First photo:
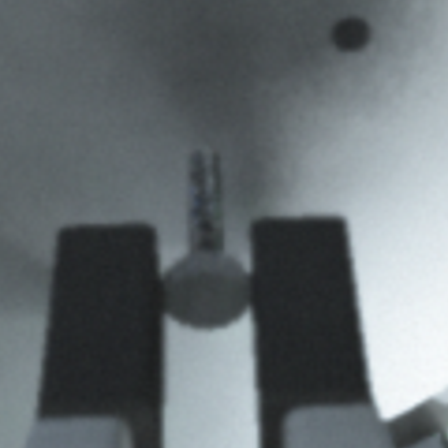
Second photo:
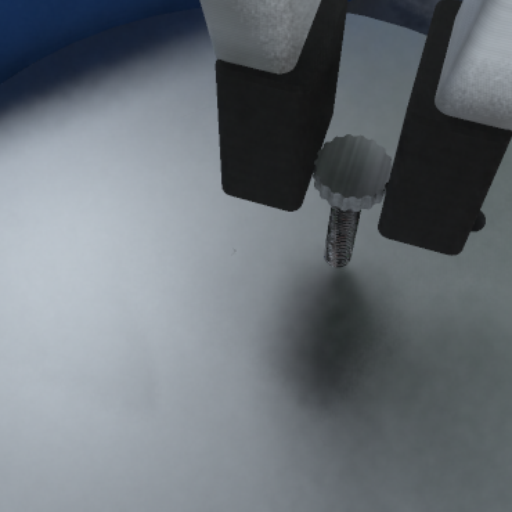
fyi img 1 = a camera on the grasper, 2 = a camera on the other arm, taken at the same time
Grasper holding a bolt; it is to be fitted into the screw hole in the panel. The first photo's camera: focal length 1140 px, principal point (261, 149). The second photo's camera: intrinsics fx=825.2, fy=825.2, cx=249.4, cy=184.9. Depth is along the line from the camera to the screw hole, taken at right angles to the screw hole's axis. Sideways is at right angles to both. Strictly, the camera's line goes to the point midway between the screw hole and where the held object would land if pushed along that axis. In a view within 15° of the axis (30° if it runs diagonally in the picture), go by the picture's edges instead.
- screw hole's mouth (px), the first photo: (351, 34)
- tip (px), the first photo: (204, 158)
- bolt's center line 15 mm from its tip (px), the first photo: (206, 247)
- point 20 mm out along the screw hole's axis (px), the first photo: (373, 143)
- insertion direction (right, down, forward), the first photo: [-0.05, -0.63, 0.77]
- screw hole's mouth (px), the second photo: (469, 218)
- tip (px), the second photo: (337, 256)
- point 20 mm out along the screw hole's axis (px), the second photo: (503, 137)
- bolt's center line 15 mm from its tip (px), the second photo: (347, 200)
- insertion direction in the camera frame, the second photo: [-0.01, 0.58, 0.82]
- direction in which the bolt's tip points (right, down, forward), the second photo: [0.00, 0.55, 0.83]
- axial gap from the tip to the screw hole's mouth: 3.2 mm
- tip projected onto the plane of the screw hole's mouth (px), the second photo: (335, 267)
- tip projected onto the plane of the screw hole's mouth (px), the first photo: (203, 141)
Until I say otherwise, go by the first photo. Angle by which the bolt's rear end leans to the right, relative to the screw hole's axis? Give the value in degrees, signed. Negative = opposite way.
0
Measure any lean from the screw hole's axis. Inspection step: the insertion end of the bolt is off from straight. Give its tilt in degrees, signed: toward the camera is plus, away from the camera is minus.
2°
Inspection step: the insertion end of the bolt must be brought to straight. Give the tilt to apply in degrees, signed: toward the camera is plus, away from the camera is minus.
-2°
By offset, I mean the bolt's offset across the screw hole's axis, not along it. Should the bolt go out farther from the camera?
No
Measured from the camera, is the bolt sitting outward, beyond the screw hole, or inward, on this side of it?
Outward
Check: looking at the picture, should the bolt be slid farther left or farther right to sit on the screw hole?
Farther right
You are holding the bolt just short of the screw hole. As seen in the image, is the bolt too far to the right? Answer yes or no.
No
